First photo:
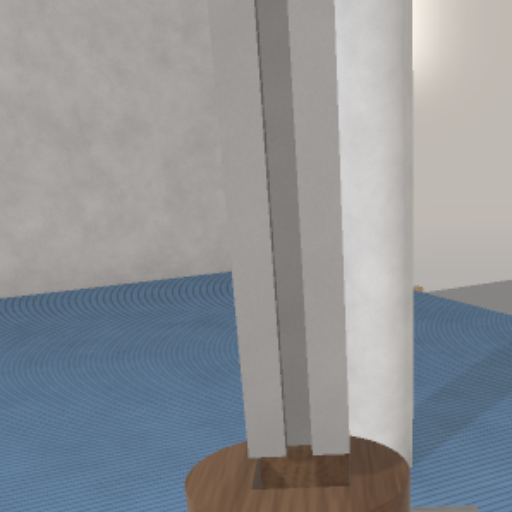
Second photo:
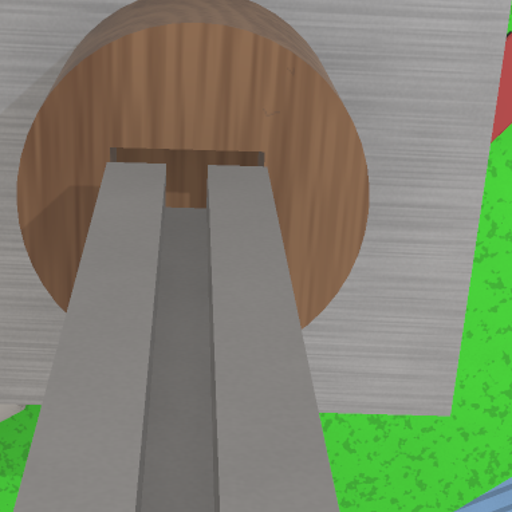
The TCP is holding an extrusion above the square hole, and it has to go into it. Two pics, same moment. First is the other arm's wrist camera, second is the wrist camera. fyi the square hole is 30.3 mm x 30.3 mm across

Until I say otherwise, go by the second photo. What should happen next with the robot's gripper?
It's lined up and straight, so slide it straight in.
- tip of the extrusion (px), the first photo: (300, 437)
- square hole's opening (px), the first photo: (302, 467)
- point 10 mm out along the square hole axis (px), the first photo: (300, 438)
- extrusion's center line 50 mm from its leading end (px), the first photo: (290, 275)
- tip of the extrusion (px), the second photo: (185, 240)
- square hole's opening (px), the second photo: (185, 224)
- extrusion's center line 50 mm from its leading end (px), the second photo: (182, 345)
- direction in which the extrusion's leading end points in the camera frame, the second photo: [0.00, -0.45, 0.89]
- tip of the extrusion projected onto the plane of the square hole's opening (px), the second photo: (185, 224)
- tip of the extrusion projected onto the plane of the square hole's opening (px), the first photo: (302, 467)
